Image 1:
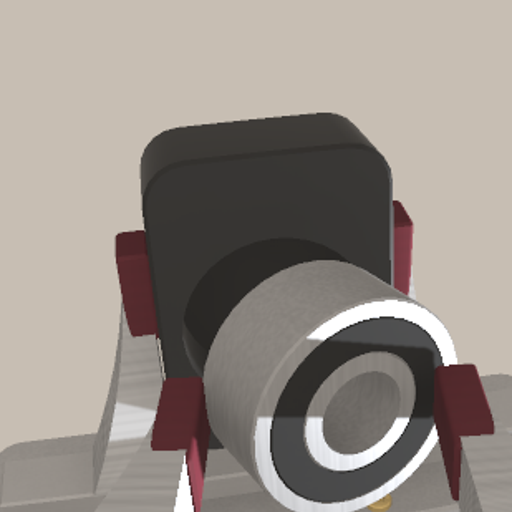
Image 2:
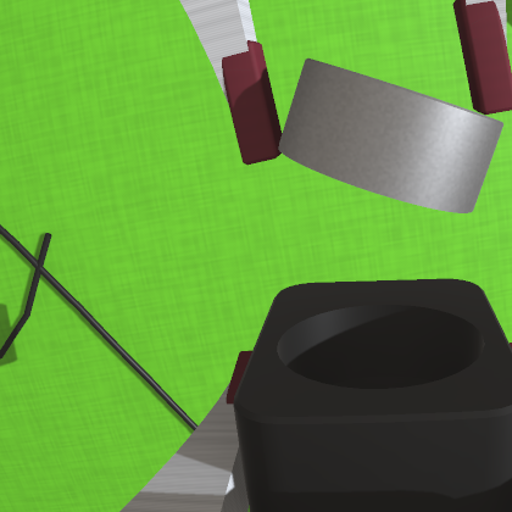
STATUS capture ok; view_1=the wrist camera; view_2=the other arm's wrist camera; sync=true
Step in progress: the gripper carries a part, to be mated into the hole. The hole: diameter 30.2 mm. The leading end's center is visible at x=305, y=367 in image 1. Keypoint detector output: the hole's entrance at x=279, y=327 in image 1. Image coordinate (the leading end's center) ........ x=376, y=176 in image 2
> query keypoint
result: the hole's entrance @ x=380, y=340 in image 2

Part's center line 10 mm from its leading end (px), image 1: x=347, y=401
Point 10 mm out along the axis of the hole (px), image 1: x=290, y=358
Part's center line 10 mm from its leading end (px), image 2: x=398, y=110
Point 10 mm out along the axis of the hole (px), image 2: x=378, y=275
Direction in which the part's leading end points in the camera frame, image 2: [-0.31, 0.91, 0.26]
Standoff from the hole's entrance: 0.0231 m
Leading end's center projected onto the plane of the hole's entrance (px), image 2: x=380, y=324
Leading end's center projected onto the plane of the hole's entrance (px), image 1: x=277, y=291
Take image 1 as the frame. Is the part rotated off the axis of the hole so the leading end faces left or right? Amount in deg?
19° left
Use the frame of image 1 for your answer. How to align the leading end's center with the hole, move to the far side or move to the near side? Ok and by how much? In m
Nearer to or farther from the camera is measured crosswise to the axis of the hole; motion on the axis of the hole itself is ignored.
0.0061 m to the far side
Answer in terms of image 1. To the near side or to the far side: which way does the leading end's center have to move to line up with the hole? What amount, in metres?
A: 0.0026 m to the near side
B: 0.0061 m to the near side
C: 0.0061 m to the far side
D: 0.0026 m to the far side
C
